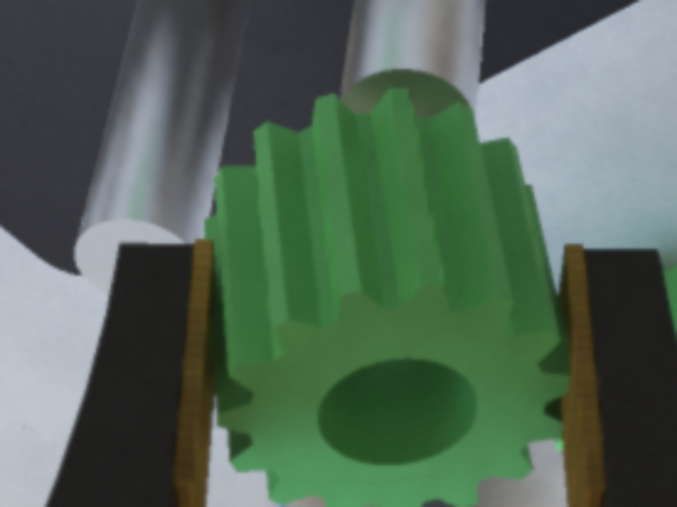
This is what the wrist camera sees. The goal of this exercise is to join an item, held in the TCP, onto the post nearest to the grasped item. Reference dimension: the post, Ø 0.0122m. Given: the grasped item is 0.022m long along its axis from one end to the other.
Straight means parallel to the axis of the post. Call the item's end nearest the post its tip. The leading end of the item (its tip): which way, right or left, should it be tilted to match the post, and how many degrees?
Right, 11°

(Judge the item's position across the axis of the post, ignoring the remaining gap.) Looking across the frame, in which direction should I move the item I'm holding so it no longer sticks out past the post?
To the right.

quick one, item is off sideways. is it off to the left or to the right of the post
to the left

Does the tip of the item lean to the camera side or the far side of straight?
It leans to the far side, by 4°.
